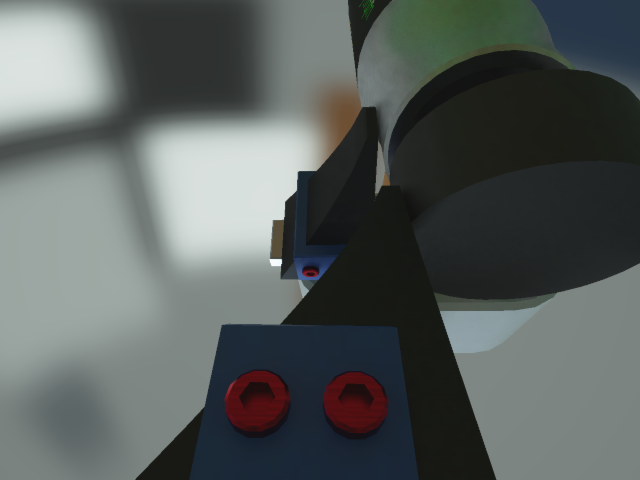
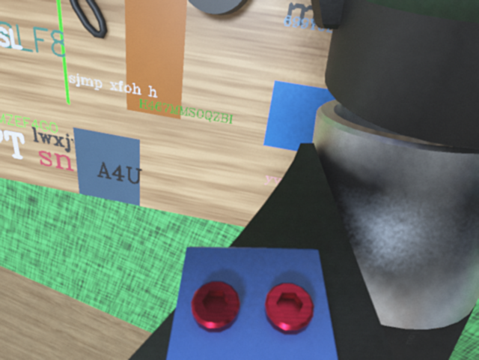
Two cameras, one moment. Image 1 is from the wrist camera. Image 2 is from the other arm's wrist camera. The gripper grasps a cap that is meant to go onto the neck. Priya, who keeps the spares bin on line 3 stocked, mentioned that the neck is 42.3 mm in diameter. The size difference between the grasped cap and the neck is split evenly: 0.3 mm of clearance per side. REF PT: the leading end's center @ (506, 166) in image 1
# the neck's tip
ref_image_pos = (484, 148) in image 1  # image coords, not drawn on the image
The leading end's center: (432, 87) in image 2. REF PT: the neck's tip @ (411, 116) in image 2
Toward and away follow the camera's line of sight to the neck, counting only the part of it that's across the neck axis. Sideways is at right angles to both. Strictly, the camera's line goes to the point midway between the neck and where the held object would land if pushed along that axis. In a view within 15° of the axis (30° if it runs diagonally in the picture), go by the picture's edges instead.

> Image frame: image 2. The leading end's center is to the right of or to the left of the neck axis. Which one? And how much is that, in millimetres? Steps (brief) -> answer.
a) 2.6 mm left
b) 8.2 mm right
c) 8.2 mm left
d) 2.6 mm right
Leading end at (432, 87), neck at (411, 116)
Gap along the axis ≈ 6.6 mm
Pushed straight on, it lands at (424, 116)
Its miss has a component of 12.6 px to the right
Scale that way ≈ 4.9 px/mm
Offset = 12.6 / 4.9 = 2.6 mm
=> d
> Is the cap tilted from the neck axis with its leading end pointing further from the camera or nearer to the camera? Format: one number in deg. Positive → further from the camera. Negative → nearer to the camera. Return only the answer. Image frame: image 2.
14
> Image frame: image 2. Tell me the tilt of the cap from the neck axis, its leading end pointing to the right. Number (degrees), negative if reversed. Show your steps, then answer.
Leading end at (432, 87)
10 mm back along its center line: (452, 39)
If it were straight, that would be at (447, 37)
The difference has a component of 5.6 px to the right
At about 5.72 px/mm, that's 5.6 / 5.72 = 1.0 mm
Its rear end leans asin(1.0 / 10) = 6° that way, so its leading end points to the left
=> -6
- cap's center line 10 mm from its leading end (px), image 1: (516, 207)
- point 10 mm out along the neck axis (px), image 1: (497, 176)
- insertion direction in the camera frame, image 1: [0.01, -0.69, 0.72]
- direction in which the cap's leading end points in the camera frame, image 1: [0.03, -0.86, 0.51]
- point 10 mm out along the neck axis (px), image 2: (423, 70)
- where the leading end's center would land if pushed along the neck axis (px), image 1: (496, 149)
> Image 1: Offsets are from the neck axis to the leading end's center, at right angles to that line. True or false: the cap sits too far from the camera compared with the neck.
True
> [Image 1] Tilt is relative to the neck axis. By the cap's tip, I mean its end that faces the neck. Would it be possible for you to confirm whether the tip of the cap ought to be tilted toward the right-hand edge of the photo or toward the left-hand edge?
It ought to be tilted toward the left-hand edge.
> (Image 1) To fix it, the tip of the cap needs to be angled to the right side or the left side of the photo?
It needs to be angled to the left side.
